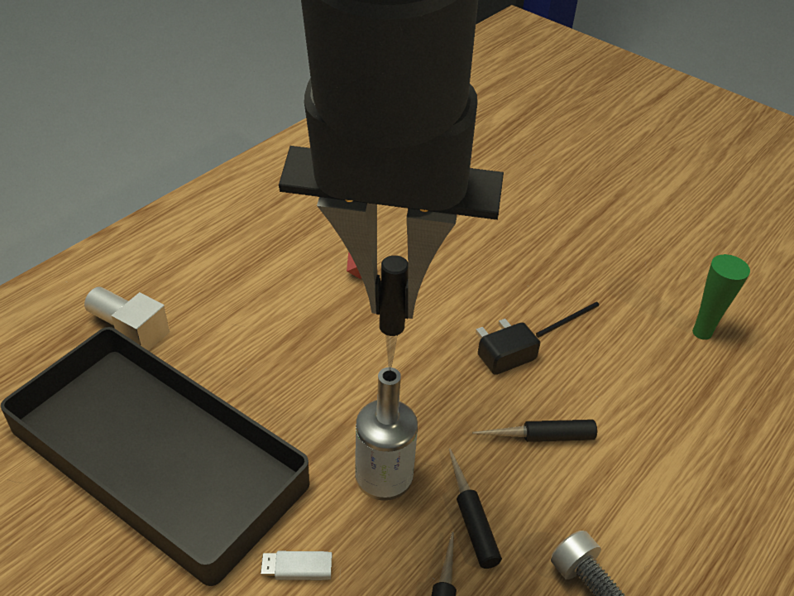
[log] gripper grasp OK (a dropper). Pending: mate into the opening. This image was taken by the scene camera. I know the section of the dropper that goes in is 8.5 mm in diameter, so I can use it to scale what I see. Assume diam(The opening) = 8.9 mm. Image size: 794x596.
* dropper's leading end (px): [389, 370]
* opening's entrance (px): [389, 375]
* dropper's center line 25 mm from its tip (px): [391, 343]
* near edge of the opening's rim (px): [389, 381]
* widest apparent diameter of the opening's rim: 14 px
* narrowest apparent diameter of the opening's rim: 11 px
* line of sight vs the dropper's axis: 39°
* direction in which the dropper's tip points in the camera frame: [-0.04, 0.70, 0.72]
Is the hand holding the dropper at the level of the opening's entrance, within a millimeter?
yes
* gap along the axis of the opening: 0 mm
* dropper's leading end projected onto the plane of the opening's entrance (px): [389, 370]
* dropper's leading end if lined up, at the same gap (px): [389, 375]
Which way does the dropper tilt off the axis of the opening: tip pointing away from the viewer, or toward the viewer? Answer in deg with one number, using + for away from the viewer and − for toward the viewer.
1
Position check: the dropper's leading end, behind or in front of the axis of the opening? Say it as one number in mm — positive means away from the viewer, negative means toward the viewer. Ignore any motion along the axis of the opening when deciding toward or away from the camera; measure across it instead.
5
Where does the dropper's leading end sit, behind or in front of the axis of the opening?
behind
